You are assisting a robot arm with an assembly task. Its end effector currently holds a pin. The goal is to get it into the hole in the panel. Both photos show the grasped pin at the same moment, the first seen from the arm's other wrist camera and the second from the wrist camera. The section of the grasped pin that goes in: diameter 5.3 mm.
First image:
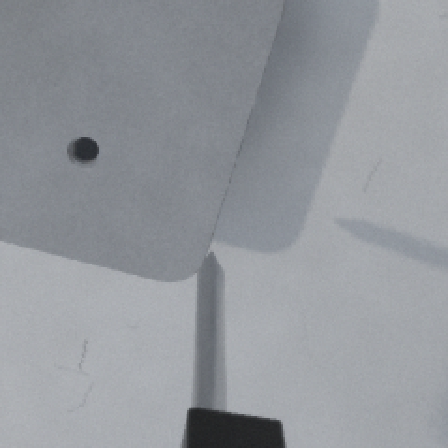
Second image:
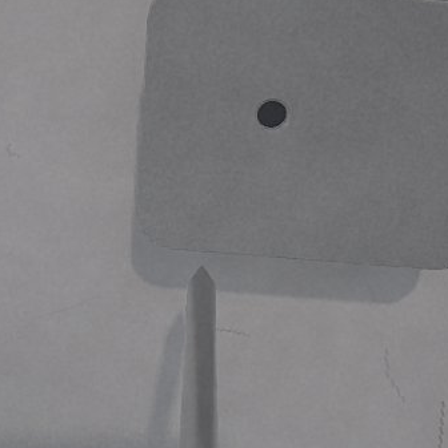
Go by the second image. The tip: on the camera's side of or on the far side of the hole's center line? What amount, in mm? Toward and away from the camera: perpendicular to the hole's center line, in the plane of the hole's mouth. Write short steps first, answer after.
The second image: tip at [201, 267], hole at [272, 116]
The first image: tip at [211, 253], hole at [84, 151]
Let g be the gap along the axis, d the offset away from the second image's camera, and s the offset to the right in the second image
s ≈ -16.8 mm
In the second image it looks 23.8 mm out along the axis: 0.3 g + 0.94 d + 0.19 s = 23.8
In the first image it looks 9.5 mm out along the axis: 0.42 g - 0.3 d - 0.86 s = 9.5
Solving: g = 7.1 mm, d = 26.4 mm
Final answer: 26.4 mm to the far side

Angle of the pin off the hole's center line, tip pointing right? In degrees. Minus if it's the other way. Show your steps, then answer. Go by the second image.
Tip at [201, 267]
30 mm back along its center line: [200, 356]
If it were straight, that would be at [201, 356]
The difference has a component of 1.7 px left
At about 6.29 px/mm, that's 1.7 / 6.29 = 0.3 mm
Its tail end leans asin(0.3 / 30) = 1° that way, so its tip points right
Final answer: 1

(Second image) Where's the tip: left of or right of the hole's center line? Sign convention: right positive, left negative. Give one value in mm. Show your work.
Tip at [201, 267], hole at [272, 116]
Gap along the axis ≈ 7.3 mm
Pushed straight in, it lands at [201, 250]
Its miss has a component of 85.3 px left
Scale that way ≈ 5.08 px/mm
Offset = 85.3 / 5.08 = 16.8 mm
Final answer: -16.8

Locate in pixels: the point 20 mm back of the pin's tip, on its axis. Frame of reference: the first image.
[210, 314]

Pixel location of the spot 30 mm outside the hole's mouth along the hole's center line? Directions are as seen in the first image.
[55, 224]

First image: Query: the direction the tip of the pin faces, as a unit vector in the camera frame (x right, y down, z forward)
[0.00, -0.29, 0.96]

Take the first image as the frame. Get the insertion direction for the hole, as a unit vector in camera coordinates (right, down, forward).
[0.00, -0.28, 0.96]

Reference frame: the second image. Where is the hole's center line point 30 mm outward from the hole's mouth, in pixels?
[289, 172]

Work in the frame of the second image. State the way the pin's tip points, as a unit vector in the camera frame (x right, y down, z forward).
[-0.01, -0.41, 0.91]

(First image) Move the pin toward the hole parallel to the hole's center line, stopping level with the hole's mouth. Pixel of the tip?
[211, 234]
